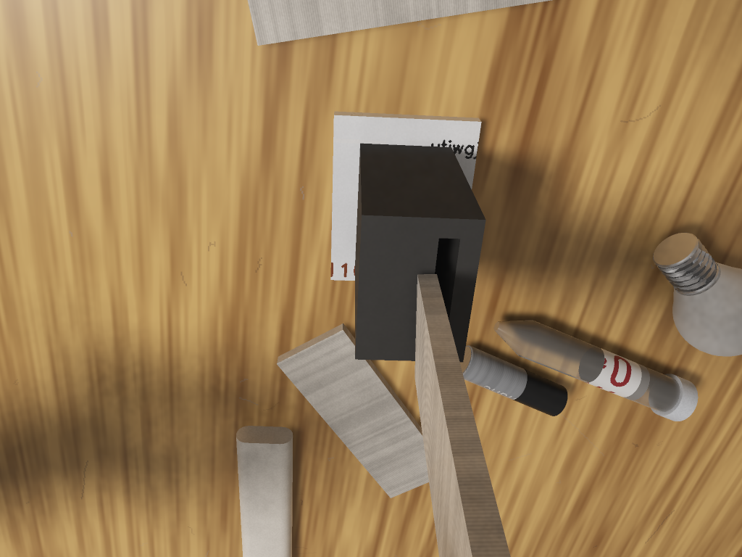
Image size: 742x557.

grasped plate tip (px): x=425, y=327
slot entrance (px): x=442, y=294
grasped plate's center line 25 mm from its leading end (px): x=435, y=381
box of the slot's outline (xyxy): [426, 238, 460, 344]
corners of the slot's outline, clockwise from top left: x=438, y=238, x=460, y=238, x=445, y=344, x=426, y=344
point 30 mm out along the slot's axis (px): x=459, y=361
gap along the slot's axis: 2.3 mm
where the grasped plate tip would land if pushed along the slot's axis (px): x=424, y=323
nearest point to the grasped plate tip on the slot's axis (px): x=443, y=298
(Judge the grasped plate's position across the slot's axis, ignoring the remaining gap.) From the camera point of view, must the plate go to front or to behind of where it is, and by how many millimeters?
To front, 8.2 mm
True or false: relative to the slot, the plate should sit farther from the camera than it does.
False
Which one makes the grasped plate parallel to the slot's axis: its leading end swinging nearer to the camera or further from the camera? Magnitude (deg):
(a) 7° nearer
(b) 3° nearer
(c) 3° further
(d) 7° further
b
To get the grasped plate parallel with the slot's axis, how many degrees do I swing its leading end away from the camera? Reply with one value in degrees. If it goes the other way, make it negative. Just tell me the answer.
-3
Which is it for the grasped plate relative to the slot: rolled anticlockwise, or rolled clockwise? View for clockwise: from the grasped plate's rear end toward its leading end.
anticlockwise
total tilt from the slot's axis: 3°
